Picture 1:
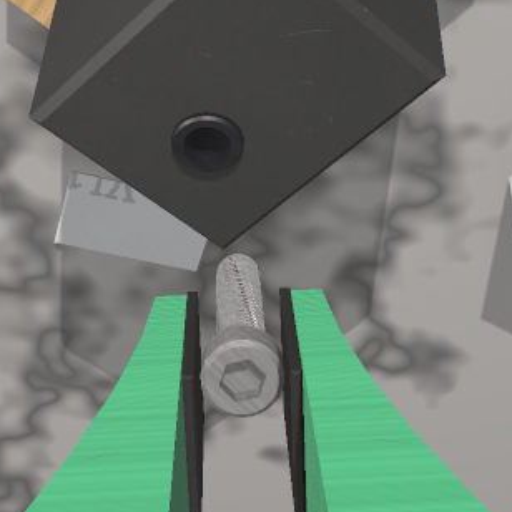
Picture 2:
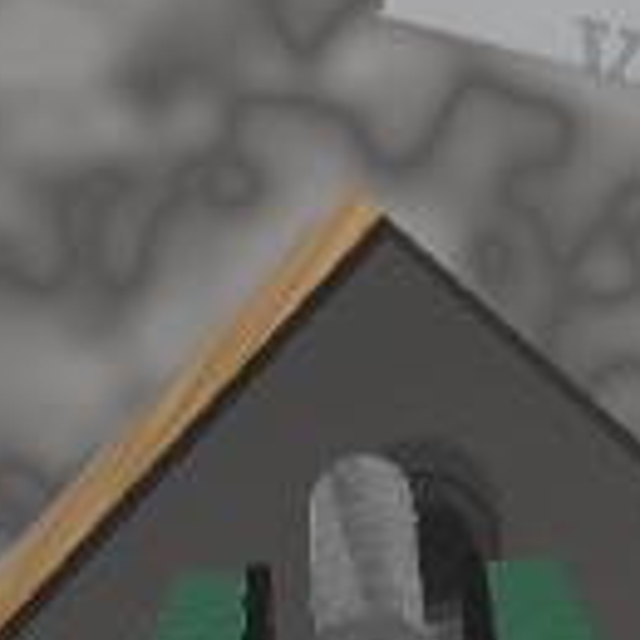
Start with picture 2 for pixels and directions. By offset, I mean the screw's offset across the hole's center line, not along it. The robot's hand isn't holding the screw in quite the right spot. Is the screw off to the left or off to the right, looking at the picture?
It's off to the left.

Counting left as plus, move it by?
-5.5 mm

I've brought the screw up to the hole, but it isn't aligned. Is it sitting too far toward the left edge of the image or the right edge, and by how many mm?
The left edge, 5.5 mm

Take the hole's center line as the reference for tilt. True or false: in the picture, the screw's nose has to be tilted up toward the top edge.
False

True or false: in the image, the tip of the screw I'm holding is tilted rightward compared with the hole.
True

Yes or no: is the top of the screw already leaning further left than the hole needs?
yes
